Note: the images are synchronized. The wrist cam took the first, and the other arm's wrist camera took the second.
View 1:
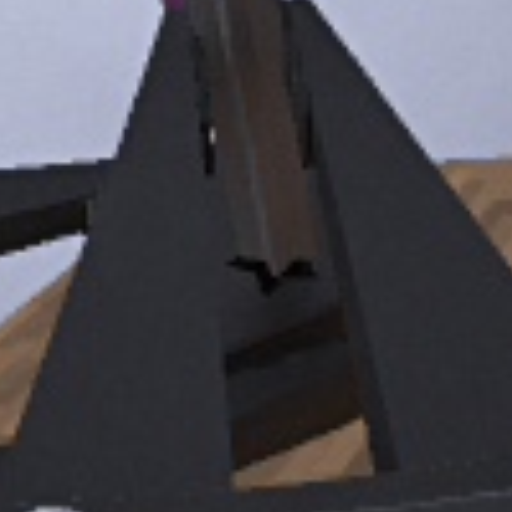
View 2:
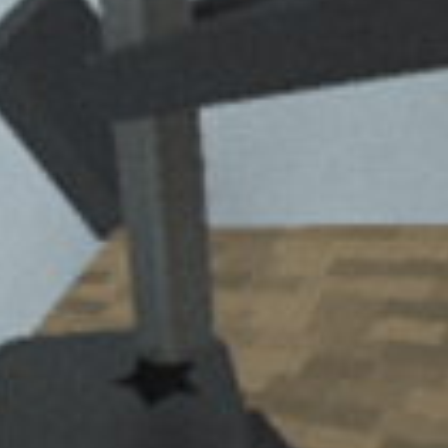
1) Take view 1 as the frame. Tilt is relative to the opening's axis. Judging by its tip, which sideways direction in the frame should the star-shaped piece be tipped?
Left
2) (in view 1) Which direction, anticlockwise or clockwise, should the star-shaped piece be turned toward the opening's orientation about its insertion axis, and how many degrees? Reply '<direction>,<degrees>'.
clockwise,8
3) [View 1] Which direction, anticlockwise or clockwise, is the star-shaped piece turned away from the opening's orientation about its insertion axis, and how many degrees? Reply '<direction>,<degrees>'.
anticlockwise,8
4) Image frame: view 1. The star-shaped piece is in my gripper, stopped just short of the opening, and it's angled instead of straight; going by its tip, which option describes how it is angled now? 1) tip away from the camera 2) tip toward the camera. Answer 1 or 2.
2
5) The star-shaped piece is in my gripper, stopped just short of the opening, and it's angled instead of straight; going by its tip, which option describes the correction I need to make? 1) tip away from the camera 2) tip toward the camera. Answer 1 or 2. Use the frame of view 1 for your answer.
1
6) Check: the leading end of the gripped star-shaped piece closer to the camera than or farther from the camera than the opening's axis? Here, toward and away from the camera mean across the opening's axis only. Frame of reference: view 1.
closer
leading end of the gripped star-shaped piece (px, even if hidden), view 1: (280, 248)
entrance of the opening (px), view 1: (275, 258)
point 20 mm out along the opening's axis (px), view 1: (269, 170)
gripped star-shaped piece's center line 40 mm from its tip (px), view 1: (241, 38)
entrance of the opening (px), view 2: (158, 379)
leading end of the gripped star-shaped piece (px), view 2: (176, 342)
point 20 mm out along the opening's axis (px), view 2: (156, 240)
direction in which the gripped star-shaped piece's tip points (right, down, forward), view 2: [0.17, 0.84, 0.52]
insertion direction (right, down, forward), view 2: [0.10, 0.87, 0.48]
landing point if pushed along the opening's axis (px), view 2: (176, 378)
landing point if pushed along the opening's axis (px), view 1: (281, 271)
